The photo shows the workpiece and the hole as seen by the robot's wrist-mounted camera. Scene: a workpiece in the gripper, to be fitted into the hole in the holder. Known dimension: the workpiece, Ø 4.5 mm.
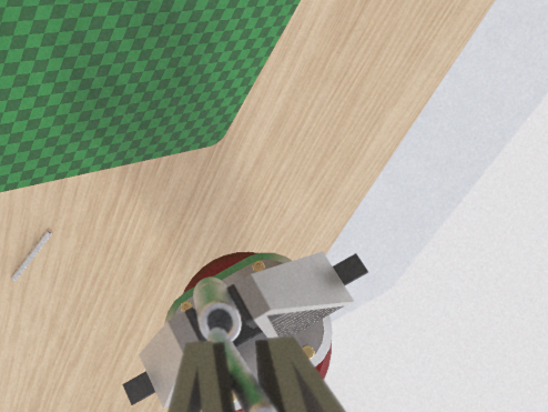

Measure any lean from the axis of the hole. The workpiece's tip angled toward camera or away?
away
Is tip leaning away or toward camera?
away
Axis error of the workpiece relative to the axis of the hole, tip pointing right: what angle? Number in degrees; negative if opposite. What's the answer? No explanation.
-4
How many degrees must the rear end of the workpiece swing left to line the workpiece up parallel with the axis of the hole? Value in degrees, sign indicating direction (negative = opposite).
4
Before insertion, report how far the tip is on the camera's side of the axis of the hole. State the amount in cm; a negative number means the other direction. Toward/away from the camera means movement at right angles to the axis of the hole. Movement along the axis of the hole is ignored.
-0.15
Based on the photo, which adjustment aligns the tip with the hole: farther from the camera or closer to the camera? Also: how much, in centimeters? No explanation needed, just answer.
Closer, 0.15 cm
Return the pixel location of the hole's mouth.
(220, 322)
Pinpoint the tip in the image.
(217, 338)
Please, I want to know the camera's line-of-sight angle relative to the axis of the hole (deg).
16°
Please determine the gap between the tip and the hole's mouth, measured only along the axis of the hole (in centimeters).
0.45 cm
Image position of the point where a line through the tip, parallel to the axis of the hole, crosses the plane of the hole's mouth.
(215, 331)
